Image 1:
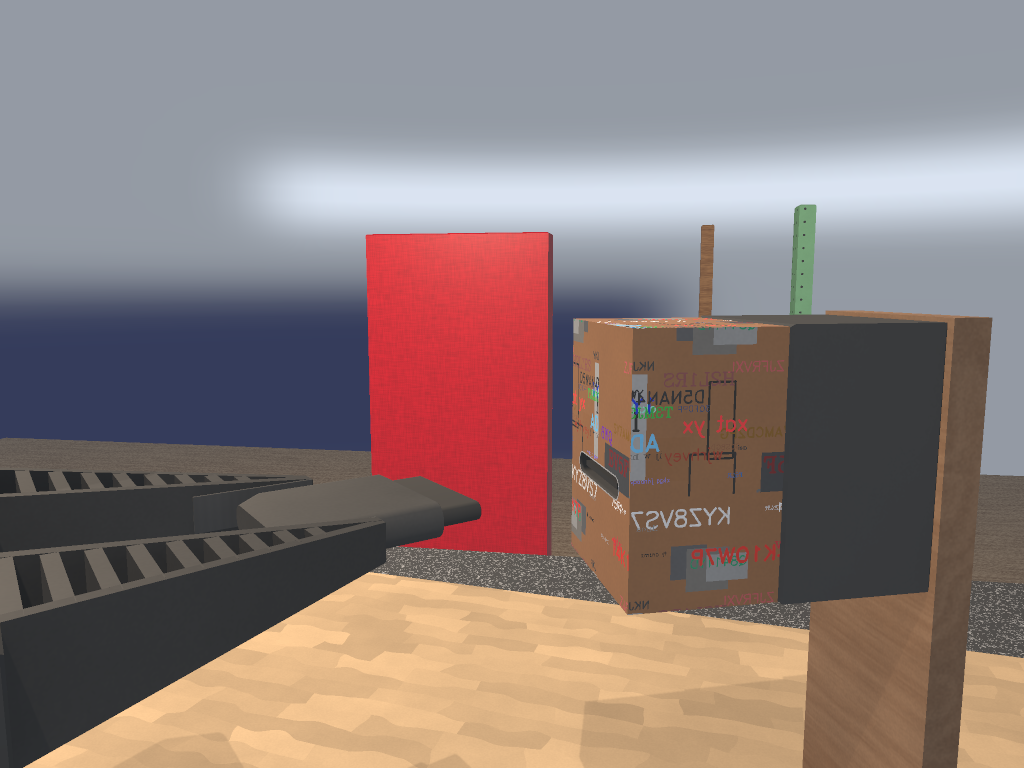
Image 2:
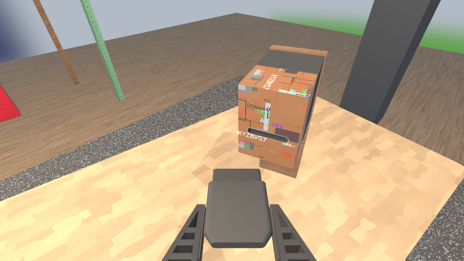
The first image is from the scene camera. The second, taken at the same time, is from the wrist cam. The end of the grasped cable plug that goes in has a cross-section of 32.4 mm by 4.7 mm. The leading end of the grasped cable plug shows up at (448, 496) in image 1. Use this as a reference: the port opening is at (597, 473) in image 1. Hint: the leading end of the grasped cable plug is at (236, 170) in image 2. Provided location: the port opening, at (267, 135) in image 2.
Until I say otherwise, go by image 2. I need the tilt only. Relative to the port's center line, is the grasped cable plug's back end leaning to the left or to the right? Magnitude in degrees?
23° right
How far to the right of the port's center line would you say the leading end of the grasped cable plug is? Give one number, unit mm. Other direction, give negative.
-6.9
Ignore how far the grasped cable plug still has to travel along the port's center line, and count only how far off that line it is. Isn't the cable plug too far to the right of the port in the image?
No
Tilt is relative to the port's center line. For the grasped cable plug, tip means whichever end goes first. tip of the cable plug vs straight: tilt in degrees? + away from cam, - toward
+8°
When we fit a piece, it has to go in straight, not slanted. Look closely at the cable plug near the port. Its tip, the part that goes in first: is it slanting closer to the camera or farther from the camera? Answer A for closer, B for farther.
B
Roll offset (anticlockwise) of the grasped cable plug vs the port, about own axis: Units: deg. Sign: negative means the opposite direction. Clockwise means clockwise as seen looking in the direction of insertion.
-1
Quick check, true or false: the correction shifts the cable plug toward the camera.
True
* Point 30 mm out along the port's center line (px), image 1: (482, 479)
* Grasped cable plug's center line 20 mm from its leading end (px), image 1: (378, 509)
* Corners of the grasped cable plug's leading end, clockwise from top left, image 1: (418, 474), (481, 502), (481, 521), (418, 491)
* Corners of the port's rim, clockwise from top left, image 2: (247, 127), (288, 137), (287, 143), (247, 132)
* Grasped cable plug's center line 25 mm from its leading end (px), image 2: (237, 202)
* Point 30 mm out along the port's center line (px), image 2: (253, 160)
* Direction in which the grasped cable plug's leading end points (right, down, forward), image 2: [0.00, -0.62, 0.79]
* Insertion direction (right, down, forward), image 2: [0.42, -0.57, 0.71]
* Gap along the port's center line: 37.8 mm
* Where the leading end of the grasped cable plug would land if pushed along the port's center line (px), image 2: (255, 138)
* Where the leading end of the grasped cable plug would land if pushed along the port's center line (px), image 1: (587, 488)
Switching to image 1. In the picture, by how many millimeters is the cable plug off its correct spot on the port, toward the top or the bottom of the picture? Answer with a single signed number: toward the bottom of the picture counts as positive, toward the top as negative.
+3.8 mm
